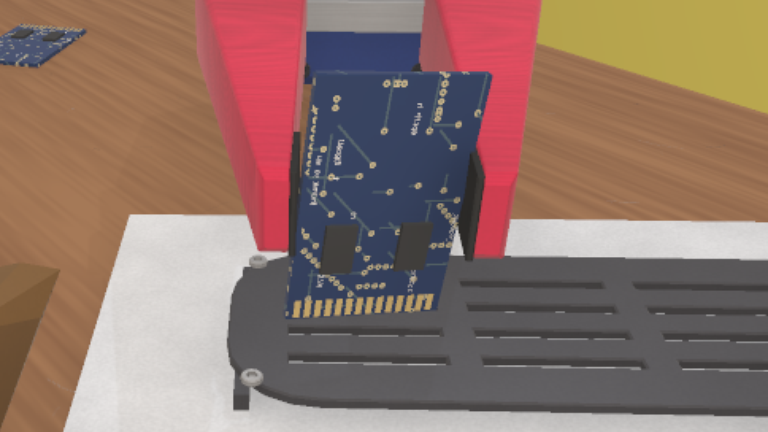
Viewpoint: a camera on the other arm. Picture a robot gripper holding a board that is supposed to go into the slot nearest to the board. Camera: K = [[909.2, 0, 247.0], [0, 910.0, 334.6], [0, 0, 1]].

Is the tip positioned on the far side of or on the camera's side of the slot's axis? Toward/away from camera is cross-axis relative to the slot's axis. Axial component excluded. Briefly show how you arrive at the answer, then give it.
Tip at [360, 313], slot at [368, 358]
Gap along the axis ≈ 11.9 mm
Pushed straight in, it lands at [356, 364]
Its miss has a component of 6.4 px towards the camera
Scale that way ≈ 3.03 px/mm
Offset = 6.4 / 3.03 = 2.1 mm
Answer: camera's side

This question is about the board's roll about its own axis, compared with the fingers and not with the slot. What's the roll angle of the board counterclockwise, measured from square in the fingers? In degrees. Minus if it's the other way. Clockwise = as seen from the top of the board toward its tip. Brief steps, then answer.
Across its tip, its midline runs from [284, 317] to [434, 308]
Square in the fingers, that would run from [281, 304] to [440, 322]
So it's rolled about 17° counterclockwise
Answer: +17

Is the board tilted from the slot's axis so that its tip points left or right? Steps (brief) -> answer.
Tip at [360, 313]
30 mm back along its center line: [388, 165]
If it were straight, that would be at [372, 165]
The difference has a component of 15.5 px right
At about 5.97 px/mm, that's 15.5 / 5.97 = 2.6 mm
Its top leans asin(2.6 / 30) = 5° that way, so its tip points left
Answer: left

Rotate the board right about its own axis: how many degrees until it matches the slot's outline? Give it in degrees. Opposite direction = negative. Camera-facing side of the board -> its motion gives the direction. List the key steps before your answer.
Across its tip, its midline runs from [284, 317] to [434, 308]
Matched to the slot, that would run from [281, 306] to [440, 320]
So it's rolled about 15° right
Answer: -15
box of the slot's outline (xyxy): [289, 353, 449, 364]
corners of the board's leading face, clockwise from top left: [282, 315], [433, 306], [436, 311], [285, 320]
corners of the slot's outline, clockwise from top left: [289, 353], [447, 355], [449, 364], [289, 361]
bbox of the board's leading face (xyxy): [282, 306, 436, 320]
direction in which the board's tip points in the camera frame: [-0.08, 0.82, 0.57]
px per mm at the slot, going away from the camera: 3.0
